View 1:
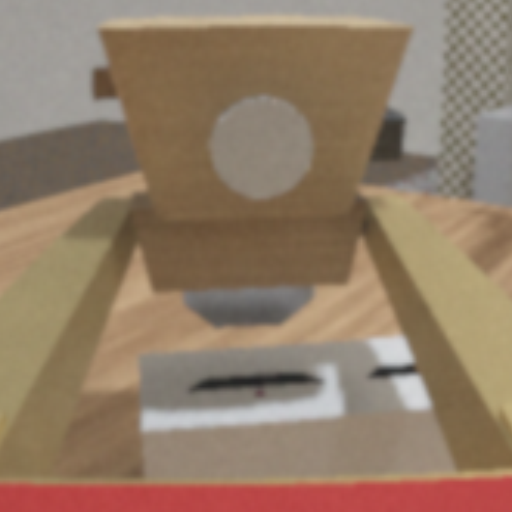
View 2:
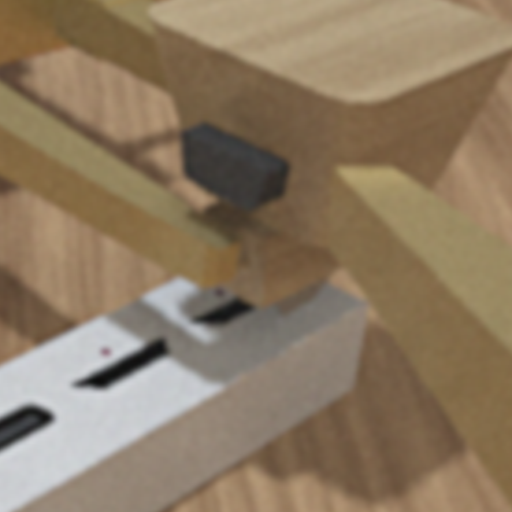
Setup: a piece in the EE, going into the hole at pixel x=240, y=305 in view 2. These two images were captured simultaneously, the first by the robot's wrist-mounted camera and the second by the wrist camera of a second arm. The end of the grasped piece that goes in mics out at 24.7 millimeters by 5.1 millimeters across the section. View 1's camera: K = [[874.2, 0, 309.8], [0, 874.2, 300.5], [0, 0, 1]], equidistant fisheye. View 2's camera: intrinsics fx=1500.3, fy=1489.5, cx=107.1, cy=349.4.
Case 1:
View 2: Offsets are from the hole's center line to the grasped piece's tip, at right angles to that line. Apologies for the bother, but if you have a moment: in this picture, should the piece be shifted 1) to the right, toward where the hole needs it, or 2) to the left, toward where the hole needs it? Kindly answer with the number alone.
2
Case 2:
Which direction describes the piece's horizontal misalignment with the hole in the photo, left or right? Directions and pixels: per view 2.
Right
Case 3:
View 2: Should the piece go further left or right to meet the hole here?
left
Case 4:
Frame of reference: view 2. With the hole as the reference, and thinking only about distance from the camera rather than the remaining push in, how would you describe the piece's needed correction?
Further from the camera
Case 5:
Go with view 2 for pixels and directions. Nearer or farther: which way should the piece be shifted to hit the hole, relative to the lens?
Farther
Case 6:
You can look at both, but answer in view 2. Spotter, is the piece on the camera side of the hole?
Yes
